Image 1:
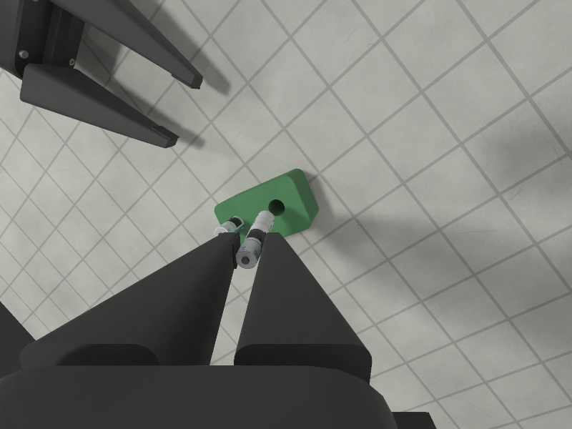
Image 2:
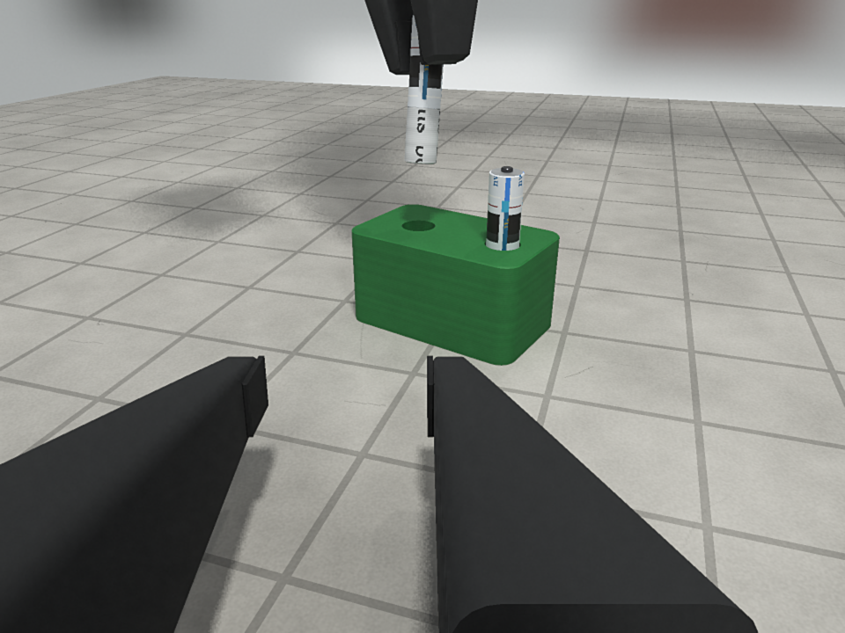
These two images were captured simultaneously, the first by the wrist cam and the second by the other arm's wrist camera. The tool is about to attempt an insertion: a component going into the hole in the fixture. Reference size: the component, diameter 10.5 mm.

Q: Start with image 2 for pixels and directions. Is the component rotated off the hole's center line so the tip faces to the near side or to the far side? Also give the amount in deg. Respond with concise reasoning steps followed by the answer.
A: If it were straight, the component would be seen about 76° from end-on
It's seen about 86° from end-on
Its tail end leans 86 - 76 = 10° to the far side, so its tip points to the near side
=> 10° to the near side
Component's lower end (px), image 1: (266, 218)
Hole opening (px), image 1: (276, 207)
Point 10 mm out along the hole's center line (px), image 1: (271, 212)
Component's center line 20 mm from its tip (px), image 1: (258, 234)
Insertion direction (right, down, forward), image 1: [0.26, -0.28, 0.93]
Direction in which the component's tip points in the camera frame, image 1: [0.15, -0.42, 0.89]
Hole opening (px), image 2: (418, 225)
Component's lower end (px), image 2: (420, 162)
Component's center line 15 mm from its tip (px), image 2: (423, 114)
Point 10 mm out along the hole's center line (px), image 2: (418, 197)
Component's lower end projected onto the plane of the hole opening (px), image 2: (420, 225)
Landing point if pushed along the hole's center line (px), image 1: (276, 208)
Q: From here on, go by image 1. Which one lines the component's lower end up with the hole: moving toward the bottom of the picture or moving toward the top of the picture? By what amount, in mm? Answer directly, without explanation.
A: 0.7 mm up
